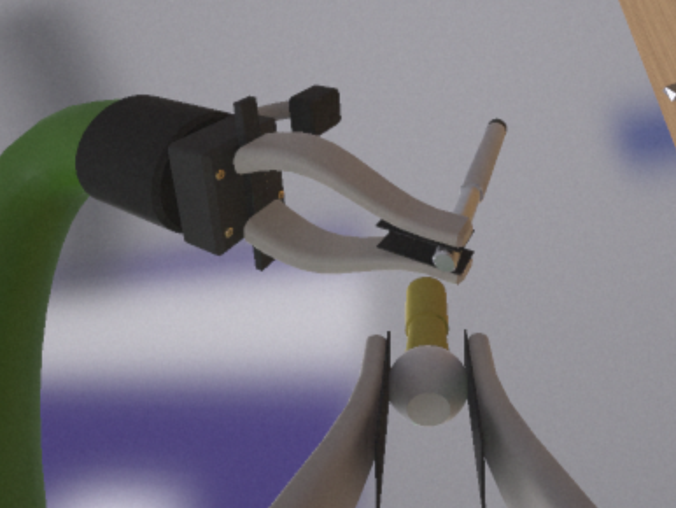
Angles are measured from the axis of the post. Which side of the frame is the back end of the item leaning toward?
Right

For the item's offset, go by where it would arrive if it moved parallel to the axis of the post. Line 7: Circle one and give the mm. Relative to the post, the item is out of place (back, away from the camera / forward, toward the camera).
Forward, toward the camera, 3.7 mm

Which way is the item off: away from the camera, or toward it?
toward

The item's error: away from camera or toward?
Toward the camera.

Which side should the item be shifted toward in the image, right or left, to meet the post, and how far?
Right, 2.2 mm

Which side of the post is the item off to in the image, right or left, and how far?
Left, 2.2 mm

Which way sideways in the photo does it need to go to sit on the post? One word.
right

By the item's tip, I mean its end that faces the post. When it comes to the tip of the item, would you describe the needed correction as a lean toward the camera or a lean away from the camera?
Toward

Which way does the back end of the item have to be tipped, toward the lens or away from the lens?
Away from the lens

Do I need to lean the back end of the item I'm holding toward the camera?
No.
